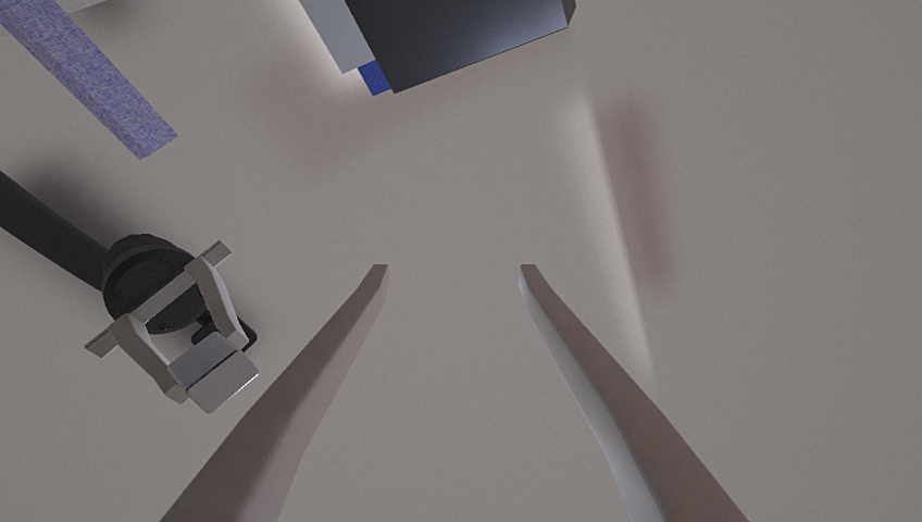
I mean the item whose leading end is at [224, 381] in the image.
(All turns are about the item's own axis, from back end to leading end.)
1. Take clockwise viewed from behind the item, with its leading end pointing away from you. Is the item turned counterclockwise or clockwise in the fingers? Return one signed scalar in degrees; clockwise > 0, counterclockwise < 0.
-8
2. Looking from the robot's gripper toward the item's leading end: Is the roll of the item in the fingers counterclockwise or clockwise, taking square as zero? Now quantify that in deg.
counterclockwise, 8°
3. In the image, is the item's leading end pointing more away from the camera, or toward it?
toward
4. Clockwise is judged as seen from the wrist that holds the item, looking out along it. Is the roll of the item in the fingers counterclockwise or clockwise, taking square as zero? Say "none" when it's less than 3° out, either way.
counterclockwise
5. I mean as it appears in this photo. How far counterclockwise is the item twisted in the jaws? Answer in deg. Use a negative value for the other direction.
-8
